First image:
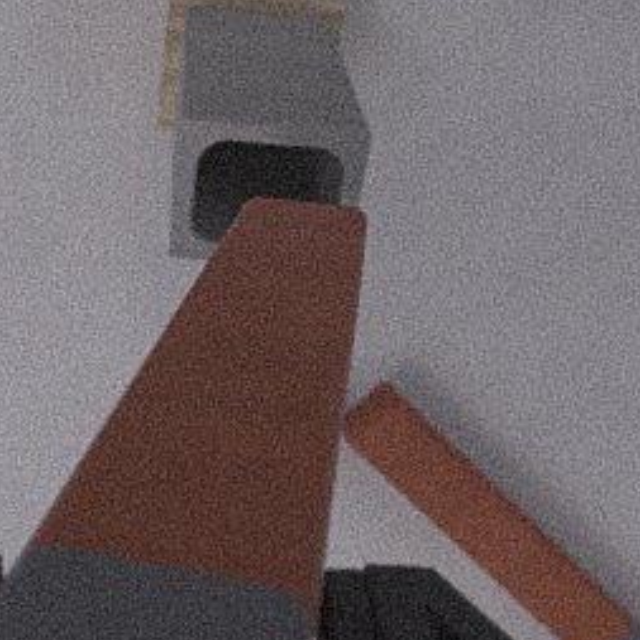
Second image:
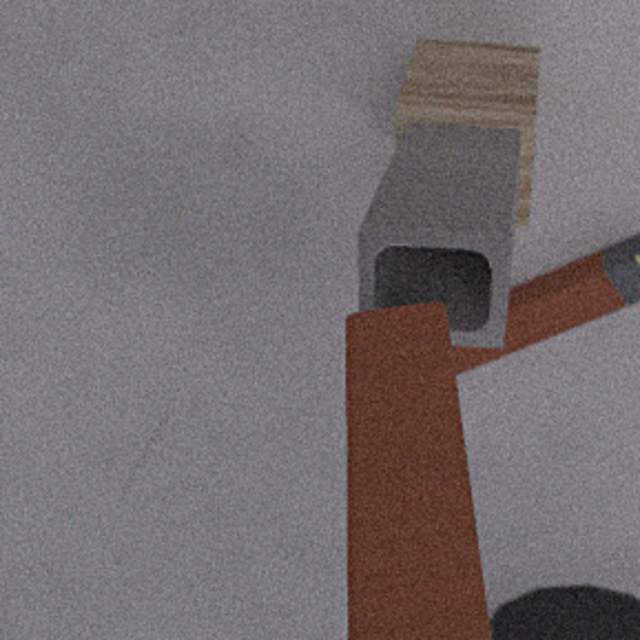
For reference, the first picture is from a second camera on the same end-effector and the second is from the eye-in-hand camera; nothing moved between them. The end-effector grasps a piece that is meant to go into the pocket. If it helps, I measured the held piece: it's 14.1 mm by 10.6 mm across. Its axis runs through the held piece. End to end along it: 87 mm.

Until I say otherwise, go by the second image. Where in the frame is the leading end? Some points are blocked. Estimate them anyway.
(398, 328)
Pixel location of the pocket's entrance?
(432, 291)
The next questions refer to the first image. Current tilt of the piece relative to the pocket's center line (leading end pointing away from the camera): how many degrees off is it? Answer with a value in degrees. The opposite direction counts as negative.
16
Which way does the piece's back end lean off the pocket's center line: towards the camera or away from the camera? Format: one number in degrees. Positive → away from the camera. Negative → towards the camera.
-16
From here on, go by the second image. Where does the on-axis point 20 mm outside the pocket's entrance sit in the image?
(412, 368)
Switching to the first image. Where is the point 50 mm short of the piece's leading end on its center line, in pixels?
(236, 432)
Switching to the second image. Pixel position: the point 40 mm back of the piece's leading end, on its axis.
(417, 599)
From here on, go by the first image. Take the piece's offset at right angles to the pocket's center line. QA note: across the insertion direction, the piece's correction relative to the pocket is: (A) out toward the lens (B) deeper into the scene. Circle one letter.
A
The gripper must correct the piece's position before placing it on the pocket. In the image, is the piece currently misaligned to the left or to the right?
To the right
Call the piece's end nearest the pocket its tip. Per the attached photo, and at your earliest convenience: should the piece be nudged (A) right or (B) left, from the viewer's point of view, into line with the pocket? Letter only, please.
B
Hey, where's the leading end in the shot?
(302, 244)
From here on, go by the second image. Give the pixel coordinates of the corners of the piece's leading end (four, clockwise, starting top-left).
(352, 312), (439, 301), (442, 344), (357, 355)
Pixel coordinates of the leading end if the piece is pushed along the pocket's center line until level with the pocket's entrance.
(410, 289)
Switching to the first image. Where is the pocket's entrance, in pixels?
(266, 198)
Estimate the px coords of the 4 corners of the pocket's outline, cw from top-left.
(200, 139), (349, 152), (330, 255), (188, 242)
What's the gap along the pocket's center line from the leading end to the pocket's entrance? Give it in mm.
11 mm
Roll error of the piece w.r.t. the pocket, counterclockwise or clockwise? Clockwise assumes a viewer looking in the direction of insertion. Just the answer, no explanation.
Counterclockwise
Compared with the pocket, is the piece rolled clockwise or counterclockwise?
Counterclockwise
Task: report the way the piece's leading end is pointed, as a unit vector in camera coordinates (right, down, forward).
[0.24, -0.22, 0.95]
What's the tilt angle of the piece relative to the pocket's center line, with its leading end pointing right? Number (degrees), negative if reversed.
8
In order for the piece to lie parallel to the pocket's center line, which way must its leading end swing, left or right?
Left
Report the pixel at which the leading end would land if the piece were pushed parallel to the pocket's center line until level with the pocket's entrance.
(294, 201)
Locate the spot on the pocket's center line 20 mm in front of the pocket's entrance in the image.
(278, 282)
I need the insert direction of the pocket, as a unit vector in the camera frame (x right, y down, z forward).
[0.04, -0.45, 0.89]
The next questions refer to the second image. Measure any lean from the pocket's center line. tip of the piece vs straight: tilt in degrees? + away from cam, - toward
-10°
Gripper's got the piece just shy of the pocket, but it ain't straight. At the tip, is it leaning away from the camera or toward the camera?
Toward
